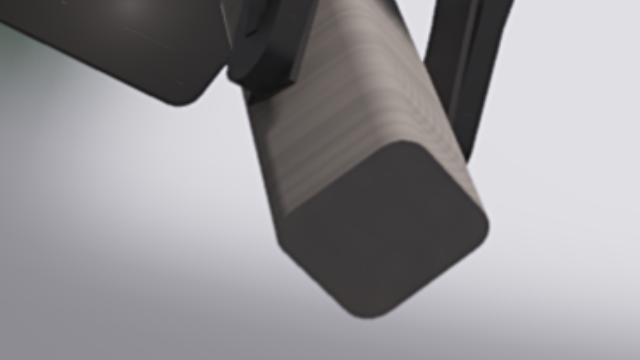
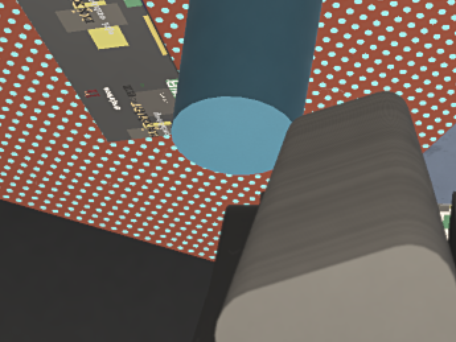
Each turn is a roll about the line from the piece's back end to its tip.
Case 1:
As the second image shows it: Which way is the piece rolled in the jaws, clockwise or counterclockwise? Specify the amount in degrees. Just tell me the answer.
counterclockwise, 17.1°
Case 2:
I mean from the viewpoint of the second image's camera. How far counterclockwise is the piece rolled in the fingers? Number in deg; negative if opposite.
17.1
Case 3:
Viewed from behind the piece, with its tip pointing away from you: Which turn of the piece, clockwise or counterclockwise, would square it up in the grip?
clockwise
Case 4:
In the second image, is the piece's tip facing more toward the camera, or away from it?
away
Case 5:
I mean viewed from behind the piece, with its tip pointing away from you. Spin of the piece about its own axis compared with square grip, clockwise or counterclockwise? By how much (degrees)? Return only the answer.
counterclockwise, 17.1°
